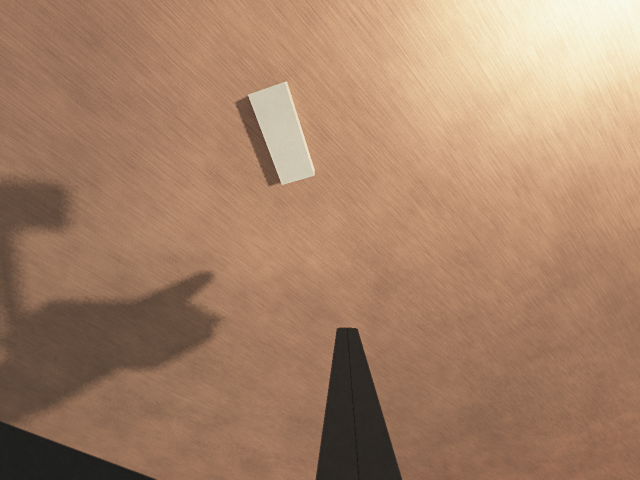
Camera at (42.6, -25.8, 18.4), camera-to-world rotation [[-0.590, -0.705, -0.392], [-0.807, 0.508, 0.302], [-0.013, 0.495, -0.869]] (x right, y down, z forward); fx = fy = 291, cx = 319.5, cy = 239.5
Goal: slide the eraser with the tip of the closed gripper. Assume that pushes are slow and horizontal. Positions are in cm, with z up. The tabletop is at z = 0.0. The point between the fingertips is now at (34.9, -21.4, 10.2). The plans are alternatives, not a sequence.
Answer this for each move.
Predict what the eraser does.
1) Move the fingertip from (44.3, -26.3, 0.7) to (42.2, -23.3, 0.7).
It slides, and turns counterclockwise by about 15° (seen from above).
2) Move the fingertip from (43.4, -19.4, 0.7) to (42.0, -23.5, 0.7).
It slides, and turns clockwise by about 50° (seen from above).
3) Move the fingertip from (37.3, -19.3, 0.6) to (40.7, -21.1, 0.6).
It slides, and turns clockwise by about 10° (seen from above).
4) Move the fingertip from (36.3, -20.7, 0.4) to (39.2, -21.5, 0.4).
It slides along with almost no turn.
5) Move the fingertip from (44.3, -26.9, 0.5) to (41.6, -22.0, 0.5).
It slides, and turns counterclockwise by about 25° (seen from above).
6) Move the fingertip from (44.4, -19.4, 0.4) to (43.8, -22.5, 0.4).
It slides, and turns clockwise by about 20° (seen from above).
